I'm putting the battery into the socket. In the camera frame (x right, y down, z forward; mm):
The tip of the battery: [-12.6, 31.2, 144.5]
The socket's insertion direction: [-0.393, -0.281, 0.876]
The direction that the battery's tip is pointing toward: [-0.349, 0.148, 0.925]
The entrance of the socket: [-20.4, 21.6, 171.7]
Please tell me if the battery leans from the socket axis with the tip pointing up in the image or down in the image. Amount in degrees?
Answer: 25 degrees down

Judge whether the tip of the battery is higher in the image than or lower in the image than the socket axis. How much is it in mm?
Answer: 1 mm lower

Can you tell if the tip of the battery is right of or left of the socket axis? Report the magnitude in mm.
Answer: 4 mm left

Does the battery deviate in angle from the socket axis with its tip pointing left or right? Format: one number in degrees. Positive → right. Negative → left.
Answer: 0
